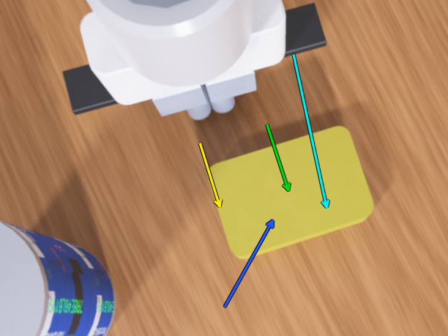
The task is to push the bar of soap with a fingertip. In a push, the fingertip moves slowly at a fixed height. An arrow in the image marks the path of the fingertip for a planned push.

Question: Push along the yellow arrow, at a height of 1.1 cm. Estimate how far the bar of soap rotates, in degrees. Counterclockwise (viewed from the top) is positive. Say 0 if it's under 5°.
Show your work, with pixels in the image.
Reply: The push goes from [200, 143] to [219, 206].
In the image, it goes mostly down.
The center of mass is at [290, 193].
The push's line passes left of the center of mass.
Pushing down, left of the center of mass, turns it counterclockwise.
Answer: 27
